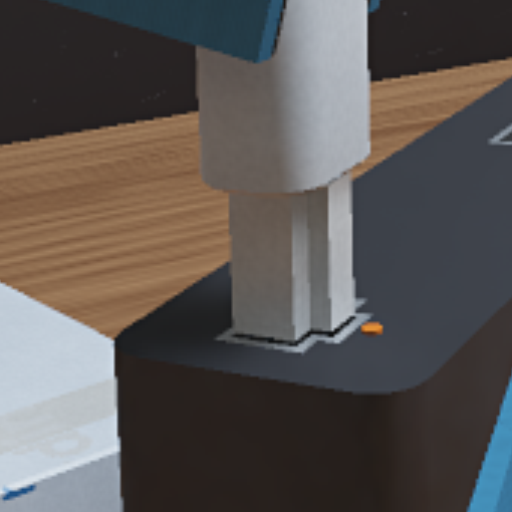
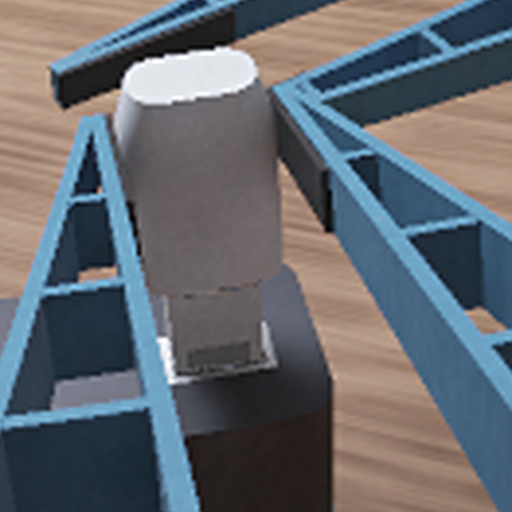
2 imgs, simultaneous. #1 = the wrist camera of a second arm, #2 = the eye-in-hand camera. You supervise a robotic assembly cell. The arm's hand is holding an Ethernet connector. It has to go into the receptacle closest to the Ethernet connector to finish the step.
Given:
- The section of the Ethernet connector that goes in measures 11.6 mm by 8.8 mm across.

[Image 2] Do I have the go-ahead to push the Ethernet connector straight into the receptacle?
Yes. It's lined up and straight, so slide it straight in.
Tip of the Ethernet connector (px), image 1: (292, 317)
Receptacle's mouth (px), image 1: (292, 319)
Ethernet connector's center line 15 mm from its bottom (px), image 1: (287, 169)
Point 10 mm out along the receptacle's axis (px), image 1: (289, 221)
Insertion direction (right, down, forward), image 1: [0.01, 0.98, 0.18]
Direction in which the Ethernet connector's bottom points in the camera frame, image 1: [0.01, 0.98, 0.18]
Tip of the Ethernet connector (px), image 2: (215, 352)
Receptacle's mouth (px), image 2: (216, 352)
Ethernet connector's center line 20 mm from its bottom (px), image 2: (205, 230)
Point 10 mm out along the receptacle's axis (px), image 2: (212, 293)
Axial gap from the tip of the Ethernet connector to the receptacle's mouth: 0.2 mm
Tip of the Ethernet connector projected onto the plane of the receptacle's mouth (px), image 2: (216, 353)
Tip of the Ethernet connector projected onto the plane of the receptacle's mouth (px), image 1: (292, 319)
